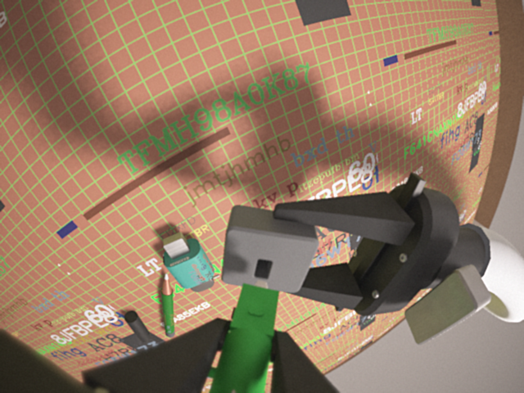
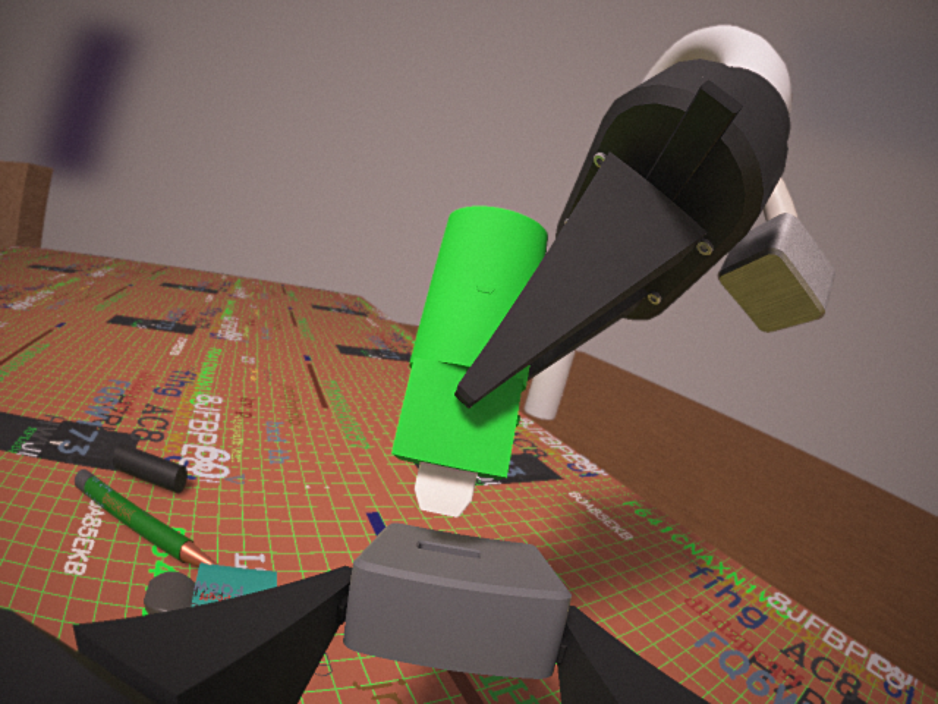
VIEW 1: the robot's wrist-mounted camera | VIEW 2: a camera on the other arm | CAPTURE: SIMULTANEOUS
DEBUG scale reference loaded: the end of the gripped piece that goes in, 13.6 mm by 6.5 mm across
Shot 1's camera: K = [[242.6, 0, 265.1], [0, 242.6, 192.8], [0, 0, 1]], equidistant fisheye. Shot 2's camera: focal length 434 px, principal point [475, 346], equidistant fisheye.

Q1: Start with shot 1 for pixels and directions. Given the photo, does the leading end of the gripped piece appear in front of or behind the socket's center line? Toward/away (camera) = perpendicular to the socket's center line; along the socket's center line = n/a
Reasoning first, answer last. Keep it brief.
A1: Shot 1: tip at [260, 286], socket at [262, 269]
Shot 2: tip at [439, 513], socket at [449, 549]
Let g be the gap along the axis, d the offset away from shot 1's camera, and s the offset to the right in shot 1
s ≈ -0.6 mm
In shot 1 it looks 8.8 mm out along the axis: 0.75 g + 0.66 d = 8.8
In shot 2 it looks -3.8 mm across the axis (right is positive): -0.99 d + 0.15 s = -3.8
Solving: g = 8.4 mm, d = 3.7 mm
=> behind
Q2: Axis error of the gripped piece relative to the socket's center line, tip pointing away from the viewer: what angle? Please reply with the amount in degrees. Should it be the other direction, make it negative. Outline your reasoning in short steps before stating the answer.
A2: Tip at [260, 286]
50 mm back along its center line: [239, 379]
If it were straight, that would be at [256, 382]
The difference has a component of 1.5 px toward the viewer
At about 0.63 px/mm, that's 1.5 / 0.63 = 2.4 mm
Its rear end leans asin(2.4 / 50) = 3° that way, so its tip points away from the viewer
=> 3
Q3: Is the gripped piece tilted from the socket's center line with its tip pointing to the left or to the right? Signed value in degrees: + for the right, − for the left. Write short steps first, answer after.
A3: Tip at [260, 286]
50 mm back along its center line: [239, 379]
If it were straight, that would be at [256, 382]
The difference has a component of 16.1 px to the left
At about 2.65 px/mm, that's 16.1 / 2.65 = 6.1 mm
Its rear end leans asin(6.1 / 50) = 7° that way, so its tip points to the right
=> 7
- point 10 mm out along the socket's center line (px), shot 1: [261, 284]
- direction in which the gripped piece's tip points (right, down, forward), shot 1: [0.14, -0.45, 0.88]
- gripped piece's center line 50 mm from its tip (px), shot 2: [479, 320]
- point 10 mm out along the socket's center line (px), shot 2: [456, 509]
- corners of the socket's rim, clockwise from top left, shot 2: [420, 540], [479, 550], [481, 558], [417, 547]
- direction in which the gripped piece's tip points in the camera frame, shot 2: [-0.19, 0.92, -0.34]
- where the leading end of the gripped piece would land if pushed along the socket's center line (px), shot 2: [433, 546]
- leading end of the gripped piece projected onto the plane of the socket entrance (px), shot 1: [261, 274]
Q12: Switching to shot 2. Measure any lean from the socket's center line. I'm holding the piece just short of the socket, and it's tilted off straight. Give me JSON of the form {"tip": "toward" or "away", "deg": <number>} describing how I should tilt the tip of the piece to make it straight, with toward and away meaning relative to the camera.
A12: {"tip": "away", "deg": 7}
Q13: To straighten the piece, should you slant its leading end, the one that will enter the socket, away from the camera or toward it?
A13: away
